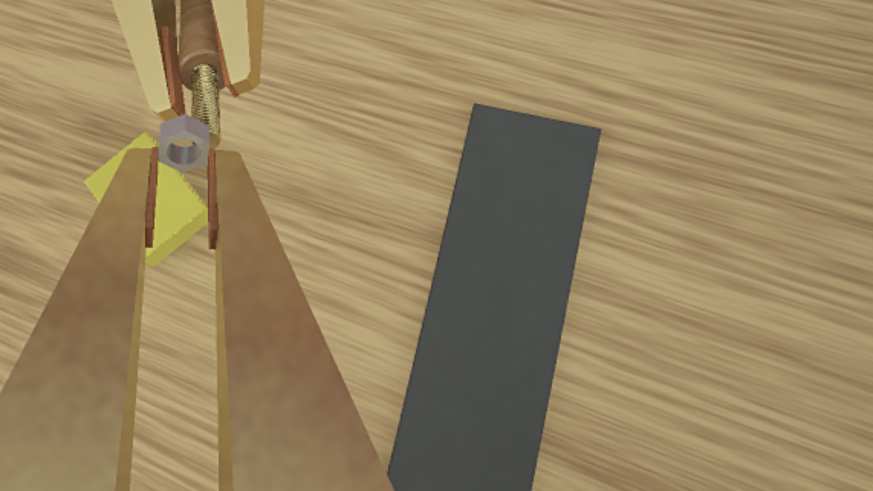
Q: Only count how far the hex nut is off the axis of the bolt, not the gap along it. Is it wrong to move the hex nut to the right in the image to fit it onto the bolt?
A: No

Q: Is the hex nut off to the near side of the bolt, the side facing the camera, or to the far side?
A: near
